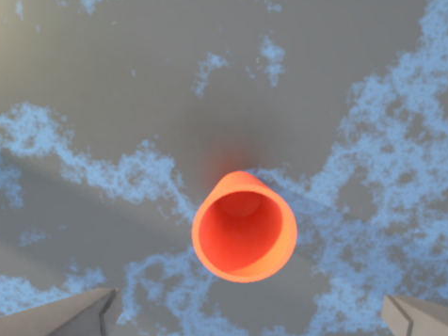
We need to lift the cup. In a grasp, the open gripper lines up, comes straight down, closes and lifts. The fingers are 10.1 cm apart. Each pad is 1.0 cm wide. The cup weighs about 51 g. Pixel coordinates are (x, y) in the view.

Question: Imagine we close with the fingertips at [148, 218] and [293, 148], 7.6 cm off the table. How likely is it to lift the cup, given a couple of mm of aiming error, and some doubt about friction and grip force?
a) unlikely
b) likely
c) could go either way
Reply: a
